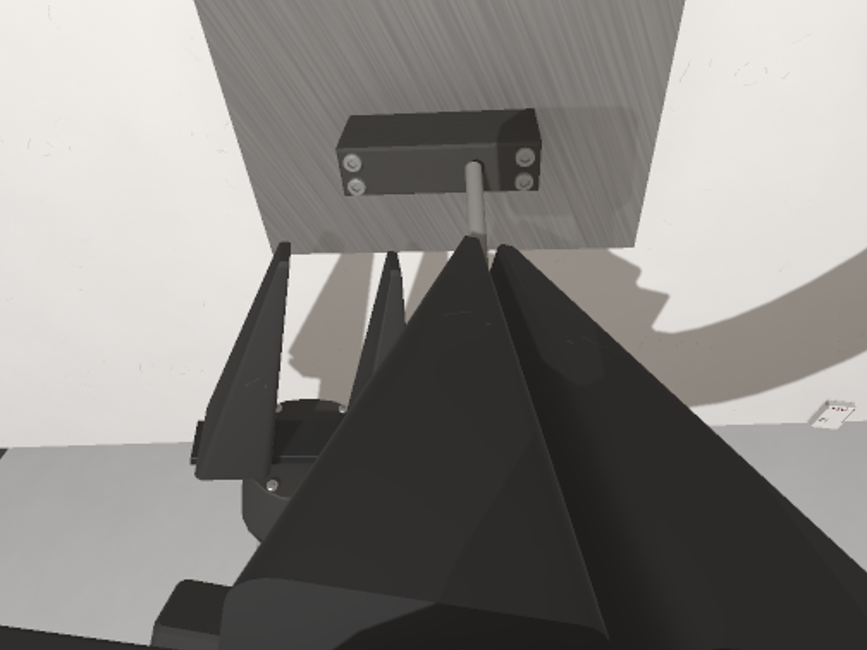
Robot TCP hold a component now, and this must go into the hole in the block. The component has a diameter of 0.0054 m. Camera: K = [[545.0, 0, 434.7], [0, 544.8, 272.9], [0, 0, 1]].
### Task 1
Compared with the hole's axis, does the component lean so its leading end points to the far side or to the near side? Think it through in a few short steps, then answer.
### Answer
If it were straight, the component would be seen about 28° from end-on
It's seen about 39° from end-on
Its tail end leans 39 - 28 = 11° to the far side, so its leading end points to the near side
Answer: near side
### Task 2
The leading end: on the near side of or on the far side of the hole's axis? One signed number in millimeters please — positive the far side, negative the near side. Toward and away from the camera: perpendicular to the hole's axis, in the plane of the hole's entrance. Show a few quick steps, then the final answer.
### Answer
Leading end at (473,167), hole at (476,166)
Gap along the axis ≈ 5.8 mm
Pushed straight in, it lands at (473,159)
Its miss has a component of 7.8 px to the near side
Scale that way ≈ 2.65 px/mm
Offset = 7.8 / 2.65 = 2.9 mm
Answer: -2.9
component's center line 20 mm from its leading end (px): (475,209)
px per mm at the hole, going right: 2.9
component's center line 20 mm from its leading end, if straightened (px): (473,198)
